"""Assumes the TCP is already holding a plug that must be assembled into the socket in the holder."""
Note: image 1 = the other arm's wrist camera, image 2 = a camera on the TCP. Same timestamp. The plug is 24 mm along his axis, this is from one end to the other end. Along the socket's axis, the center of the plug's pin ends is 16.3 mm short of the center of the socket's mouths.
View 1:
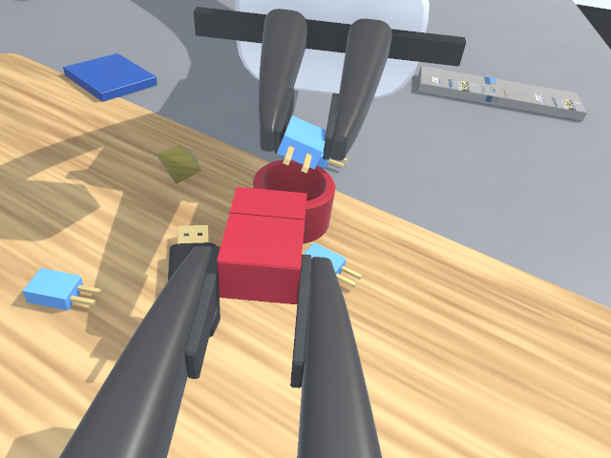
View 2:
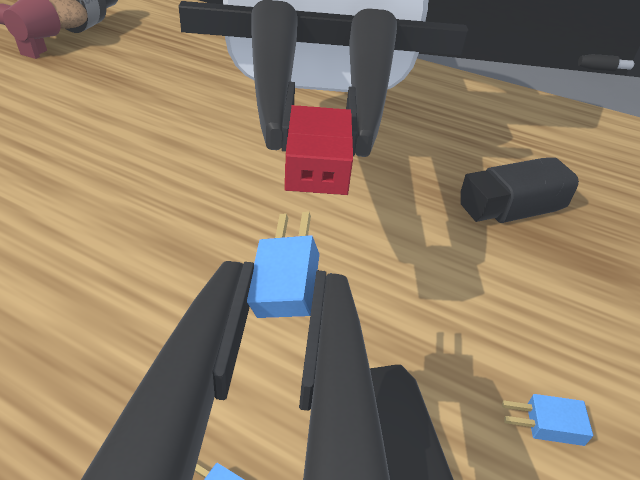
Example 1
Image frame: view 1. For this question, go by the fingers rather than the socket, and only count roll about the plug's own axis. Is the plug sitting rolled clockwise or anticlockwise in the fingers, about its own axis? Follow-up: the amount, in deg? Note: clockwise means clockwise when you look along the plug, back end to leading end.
anticlockwise, 17°

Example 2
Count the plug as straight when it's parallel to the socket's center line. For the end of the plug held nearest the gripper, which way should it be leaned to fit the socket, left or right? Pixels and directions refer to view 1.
left

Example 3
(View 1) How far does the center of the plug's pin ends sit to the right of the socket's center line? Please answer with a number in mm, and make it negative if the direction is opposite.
4.4

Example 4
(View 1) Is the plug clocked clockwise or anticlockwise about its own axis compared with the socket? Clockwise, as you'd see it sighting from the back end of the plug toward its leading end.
anticlockwise

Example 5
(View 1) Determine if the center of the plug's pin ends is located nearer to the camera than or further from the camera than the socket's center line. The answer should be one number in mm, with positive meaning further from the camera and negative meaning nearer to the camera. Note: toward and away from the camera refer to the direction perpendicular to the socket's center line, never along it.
-1.4

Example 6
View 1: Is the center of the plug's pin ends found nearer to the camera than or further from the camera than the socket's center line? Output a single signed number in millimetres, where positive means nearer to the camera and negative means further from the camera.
1.4

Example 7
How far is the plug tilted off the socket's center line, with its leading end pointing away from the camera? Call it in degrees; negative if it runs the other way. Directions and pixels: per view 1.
-8

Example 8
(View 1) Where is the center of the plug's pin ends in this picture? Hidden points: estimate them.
(295,165)

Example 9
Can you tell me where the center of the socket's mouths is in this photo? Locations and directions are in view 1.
(271,207)

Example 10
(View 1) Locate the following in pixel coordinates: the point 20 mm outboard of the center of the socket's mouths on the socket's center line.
(279,159)

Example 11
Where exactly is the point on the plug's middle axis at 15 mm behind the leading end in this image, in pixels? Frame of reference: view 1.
(302,143)

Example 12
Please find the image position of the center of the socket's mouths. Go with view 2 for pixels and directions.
(317,176)

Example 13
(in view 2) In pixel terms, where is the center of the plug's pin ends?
(295,215)

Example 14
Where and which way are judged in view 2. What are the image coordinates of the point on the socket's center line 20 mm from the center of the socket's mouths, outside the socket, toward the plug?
(315,231)

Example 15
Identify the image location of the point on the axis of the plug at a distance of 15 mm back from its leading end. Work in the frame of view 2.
(285,271)

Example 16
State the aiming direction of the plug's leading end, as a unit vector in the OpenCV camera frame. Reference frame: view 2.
[0.10, -0.78, 0.62]

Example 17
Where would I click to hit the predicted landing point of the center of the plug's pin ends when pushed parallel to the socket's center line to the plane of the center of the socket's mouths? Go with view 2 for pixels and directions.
(299,171)

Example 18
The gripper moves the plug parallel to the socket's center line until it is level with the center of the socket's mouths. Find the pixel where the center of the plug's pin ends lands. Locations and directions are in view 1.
(291,205)

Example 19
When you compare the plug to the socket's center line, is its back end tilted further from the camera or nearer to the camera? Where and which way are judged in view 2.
further
